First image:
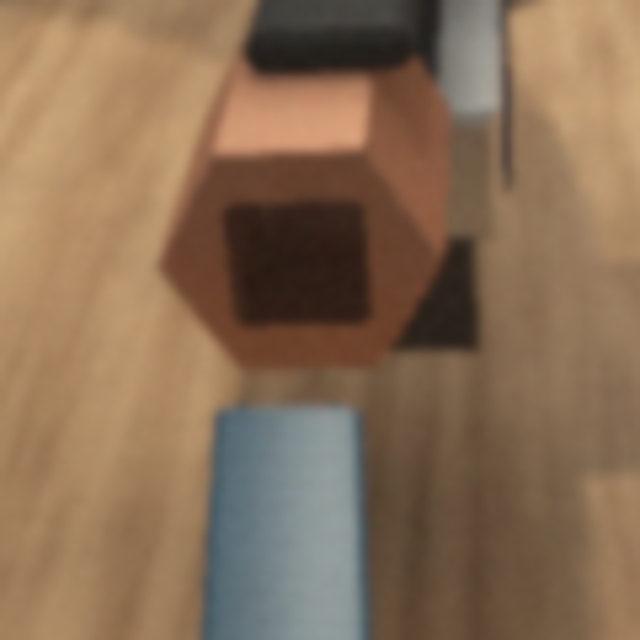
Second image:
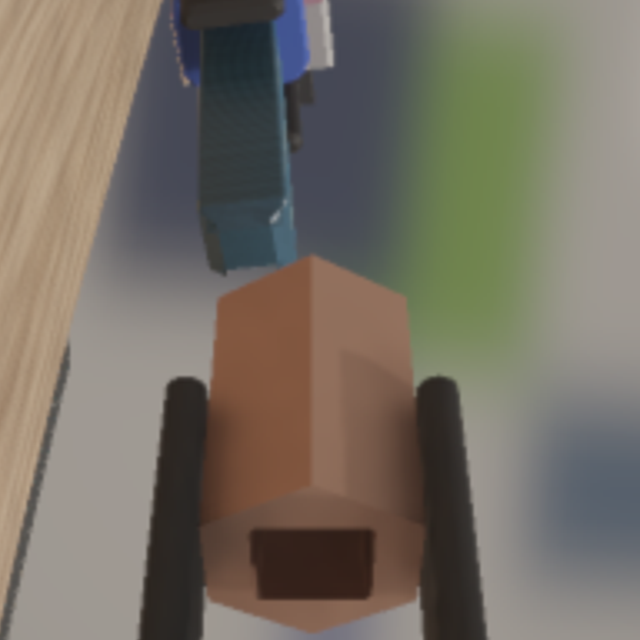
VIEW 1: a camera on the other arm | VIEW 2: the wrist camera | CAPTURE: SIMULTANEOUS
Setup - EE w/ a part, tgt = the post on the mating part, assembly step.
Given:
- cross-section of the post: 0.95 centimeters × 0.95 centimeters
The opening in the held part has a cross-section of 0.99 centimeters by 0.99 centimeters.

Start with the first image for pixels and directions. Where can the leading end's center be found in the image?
(298, 264)

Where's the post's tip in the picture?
(287, 449)

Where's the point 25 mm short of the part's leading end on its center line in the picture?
(324, 121)

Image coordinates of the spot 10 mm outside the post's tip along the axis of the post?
(288, 364)

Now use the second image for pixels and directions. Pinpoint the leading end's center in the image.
(312, 335)

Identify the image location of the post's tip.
(248, 248)

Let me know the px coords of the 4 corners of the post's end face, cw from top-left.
(205, 225), (281, 216), (289, 270), (217, 278)

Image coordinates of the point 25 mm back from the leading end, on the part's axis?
(312, 543)

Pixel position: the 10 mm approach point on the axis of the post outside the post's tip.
(250, 317)

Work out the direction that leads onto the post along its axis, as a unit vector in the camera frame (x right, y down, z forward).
[-0.07, -0.76, 0.64]

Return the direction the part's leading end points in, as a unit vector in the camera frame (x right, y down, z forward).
[-0.01, -0.71, 0.70]

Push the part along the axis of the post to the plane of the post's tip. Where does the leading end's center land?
(303, 238)

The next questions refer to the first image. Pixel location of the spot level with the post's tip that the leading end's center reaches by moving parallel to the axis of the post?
(297, 376)

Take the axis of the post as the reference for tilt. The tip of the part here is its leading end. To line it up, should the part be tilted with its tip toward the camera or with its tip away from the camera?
Tilt it 3.1° with its tip away from the camera.

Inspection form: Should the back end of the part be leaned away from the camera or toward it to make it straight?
The back end should be leaned 3.1° toward the camera.

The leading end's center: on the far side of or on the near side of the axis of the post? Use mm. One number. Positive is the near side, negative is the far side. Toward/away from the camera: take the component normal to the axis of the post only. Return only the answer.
5.9

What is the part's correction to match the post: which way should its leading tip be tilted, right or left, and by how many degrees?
Right, 4.8 degrees

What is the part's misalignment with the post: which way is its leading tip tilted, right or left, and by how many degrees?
Left, 4.8 degrees

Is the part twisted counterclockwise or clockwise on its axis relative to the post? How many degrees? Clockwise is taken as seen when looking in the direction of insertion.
Clockwise, 5.5°

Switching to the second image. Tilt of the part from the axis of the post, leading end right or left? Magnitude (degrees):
Right, 3.4°

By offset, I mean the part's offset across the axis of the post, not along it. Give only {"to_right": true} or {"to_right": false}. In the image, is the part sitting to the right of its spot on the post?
{"to_right": true}

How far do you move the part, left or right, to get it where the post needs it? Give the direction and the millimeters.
5.8 mm left
